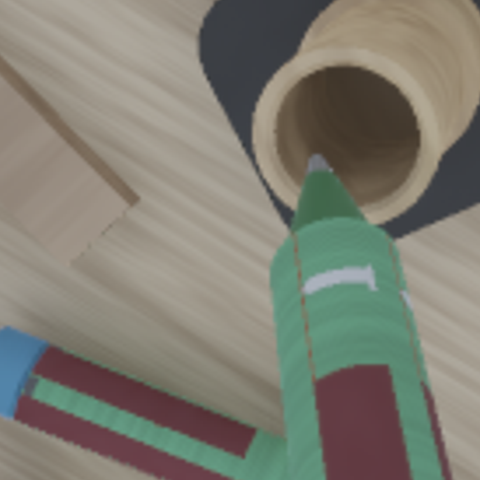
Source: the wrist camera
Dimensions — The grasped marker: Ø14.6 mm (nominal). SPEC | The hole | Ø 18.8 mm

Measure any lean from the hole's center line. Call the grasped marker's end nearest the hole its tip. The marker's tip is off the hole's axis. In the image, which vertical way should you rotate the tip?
Down

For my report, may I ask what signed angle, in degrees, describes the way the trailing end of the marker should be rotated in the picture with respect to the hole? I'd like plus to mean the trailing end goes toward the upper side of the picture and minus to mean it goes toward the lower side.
+17°

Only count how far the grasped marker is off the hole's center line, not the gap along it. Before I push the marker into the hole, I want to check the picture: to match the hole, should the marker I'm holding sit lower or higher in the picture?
higher

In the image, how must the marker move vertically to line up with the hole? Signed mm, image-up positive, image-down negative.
+2.0 mm

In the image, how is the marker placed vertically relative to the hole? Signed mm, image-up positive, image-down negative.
-2.0 mm

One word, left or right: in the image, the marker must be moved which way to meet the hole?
right

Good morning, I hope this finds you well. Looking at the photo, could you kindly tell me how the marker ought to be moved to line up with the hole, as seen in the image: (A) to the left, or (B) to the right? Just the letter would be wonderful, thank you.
B

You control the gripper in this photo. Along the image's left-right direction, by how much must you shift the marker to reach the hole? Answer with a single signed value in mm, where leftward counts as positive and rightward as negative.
-3.3 mm

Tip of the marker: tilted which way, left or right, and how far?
16° to the left
